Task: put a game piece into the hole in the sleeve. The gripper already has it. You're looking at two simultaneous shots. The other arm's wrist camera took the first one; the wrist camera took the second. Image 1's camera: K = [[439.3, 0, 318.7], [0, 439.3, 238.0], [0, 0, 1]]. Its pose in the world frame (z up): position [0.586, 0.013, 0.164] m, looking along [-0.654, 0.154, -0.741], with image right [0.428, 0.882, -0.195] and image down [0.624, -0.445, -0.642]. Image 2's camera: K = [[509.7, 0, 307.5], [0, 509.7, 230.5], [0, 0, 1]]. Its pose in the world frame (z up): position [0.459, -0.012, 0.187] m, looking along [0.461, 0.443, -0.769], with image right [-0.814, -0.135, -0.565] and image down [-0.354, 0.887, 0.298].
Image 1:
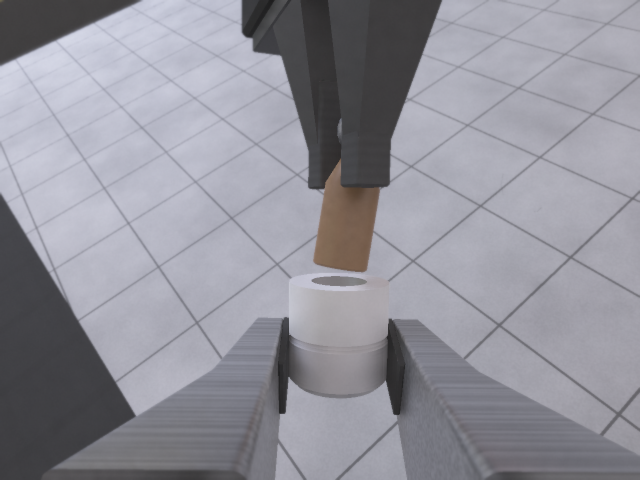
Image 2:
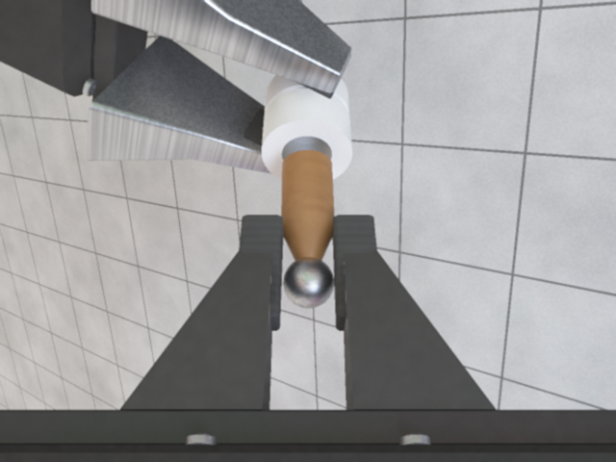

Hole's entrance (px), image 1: (339, 280)
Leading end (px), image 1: (339, 267)
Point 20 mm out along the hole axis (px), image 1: (340, 195)
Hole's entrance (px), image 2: (306, 154)
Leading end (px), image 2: (307, 163)
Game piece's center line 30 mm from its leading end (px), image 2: (308, 272)
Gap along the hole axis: 3.1 mm
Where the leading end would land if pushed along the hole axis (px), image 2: (307, 155)
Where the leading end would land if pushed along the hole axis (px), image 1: (339, 280)

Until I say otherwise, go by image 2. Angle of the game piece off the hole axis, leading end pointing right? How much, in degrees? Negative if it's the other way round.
-1

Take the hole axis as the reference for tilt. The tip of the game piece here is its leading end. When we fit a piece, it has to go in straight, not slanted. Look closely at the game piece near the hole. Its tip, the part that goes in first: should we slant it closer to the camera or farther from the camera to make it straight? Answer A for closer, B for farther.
B

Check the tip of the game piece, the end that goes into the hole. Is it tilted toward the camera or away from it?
Toward the camera
